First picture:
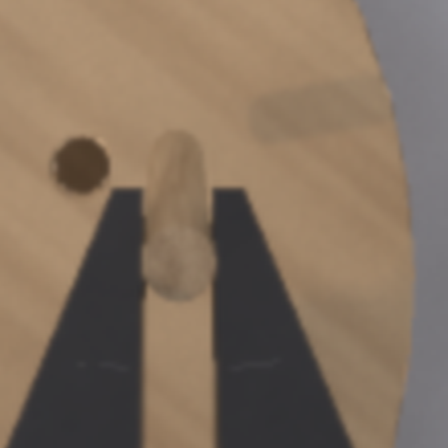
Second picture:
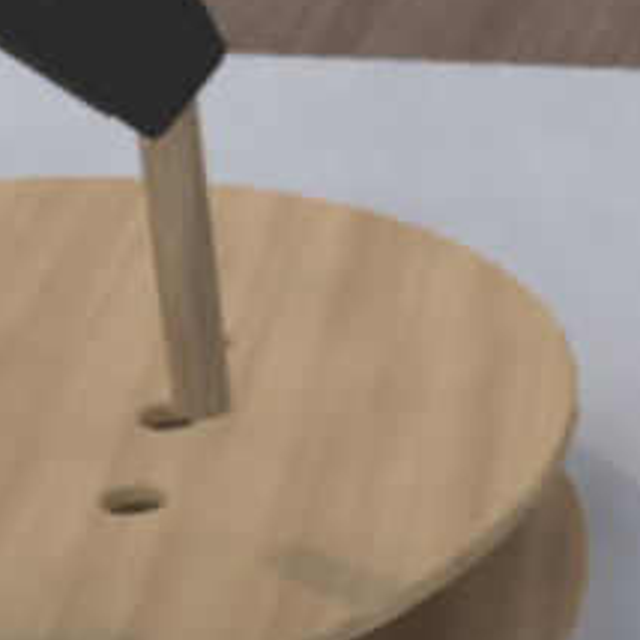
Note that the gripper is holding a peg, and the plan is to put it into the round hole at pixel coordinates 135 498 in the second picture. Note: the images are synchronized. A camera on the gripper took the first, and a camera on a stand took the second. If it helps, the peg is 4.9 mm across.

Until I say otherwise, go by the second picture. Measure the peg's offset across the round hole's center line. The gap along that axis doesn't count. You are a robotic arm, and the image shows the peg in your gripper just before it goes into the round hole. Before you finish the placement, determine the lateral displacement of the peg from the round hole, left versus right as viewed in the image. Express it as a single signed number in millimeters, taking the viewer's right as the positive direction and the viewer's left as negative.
+6.6 mm
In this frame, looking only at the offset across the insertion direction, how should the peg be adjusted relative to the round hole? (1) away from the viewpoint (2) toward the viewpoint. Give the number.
1
